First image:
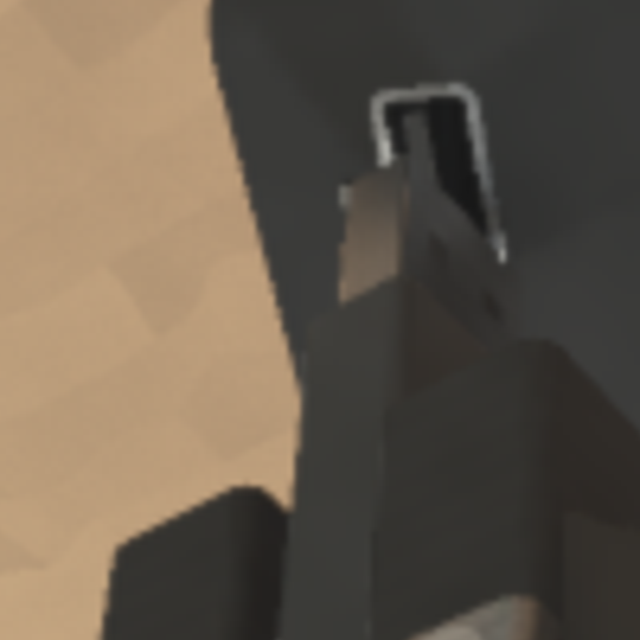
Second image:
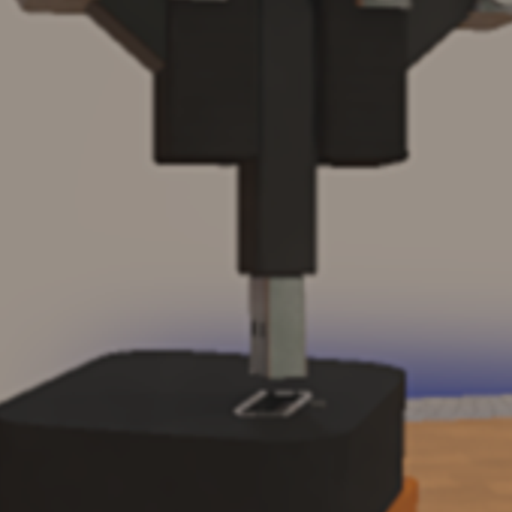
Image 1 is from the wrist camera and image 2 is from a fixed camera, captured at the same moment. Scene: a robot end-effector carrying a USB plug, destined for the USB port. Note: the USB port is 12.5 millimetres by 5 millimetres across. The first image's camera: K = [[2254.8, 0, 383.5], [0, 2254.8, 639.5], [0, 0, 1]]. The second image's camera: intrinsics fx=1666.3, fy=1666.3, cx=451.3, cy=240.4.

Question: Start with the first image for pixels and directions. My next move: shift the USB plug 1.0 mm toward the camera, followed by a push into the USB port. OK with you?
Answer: No. Tilt the USB plug's rear end 5 degrees left and 5 degrees toward the camera, pivoting on its tip. Turn it 26 degrees clockwise, as seen from its rear end. Then make that move, and guide it straight in.
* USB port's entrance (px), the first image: (439, 188)
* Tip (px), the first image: (437, 232)
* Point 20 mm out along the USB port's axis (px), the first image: (400, 392)
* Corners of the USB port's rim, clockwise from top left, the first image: (380, 101), (464, 93), (495, 269), (417, 276)
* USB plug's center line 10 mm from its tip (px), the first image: (432, 346)
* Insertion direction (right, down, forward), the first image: [0.12, -0.70, 0.71]
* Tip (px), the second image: (276, 376)
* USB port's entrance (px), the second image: (273, 403)
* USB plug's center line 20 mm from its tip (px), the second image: (276, 209)
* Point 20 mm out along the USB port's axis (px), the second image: (277, 237)
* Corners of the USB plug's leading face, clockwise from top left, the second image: (248, 373), (284, 372), (305, 378), (267, 379)
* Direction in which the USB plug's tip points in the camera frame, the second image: [0.00, 1.00, -0.01]
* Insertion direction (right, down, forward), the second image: [-0.03, 0.99, 0.11]
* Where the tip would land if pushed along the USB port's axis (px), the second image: (276, 401)
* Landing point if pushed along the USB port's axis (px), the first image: (443, 203)
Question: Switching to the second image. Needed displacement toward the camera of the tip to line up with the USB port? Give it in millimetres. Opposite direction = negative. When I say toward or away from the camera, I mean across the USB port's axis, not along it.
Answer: 1.1
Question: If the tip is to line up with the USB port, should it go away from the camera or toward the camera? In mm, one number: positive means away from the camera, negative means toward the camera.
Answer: -1.1
